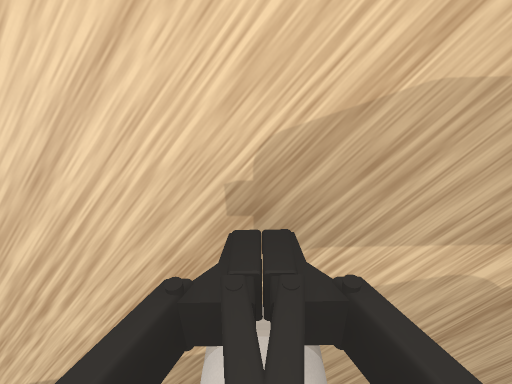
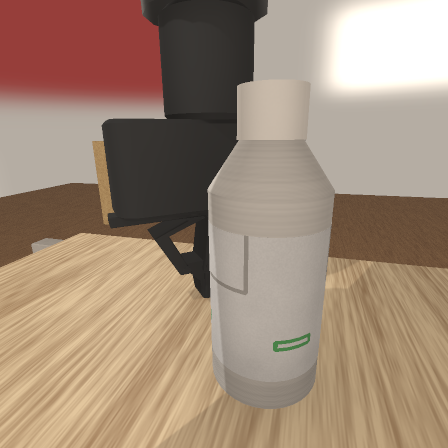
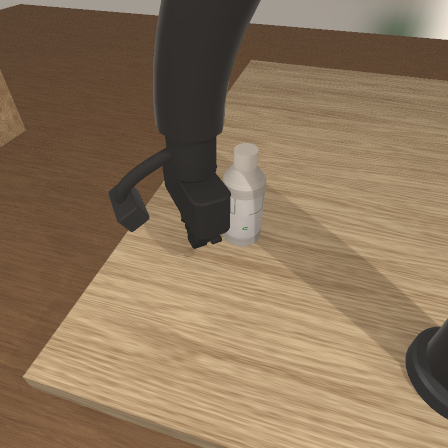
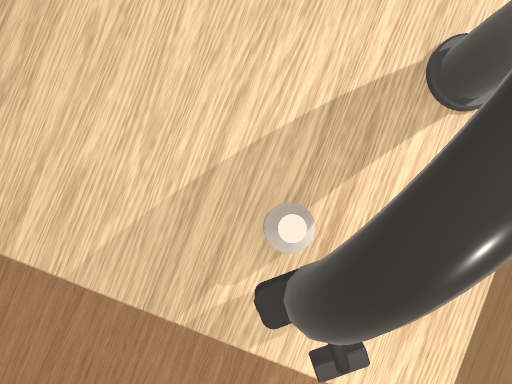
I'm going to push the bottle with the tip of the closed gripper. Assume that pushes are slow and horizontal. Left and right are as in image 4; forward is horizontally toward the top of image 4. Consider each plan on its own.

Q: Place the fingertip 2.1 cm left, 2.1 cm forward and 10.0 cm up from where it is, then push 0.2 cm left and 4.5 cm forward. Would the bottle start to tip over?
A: Yes.

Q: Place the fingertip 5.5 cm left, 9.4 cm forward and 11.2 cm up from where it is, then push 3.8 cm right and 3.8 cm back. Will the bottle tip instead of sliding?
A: Yes
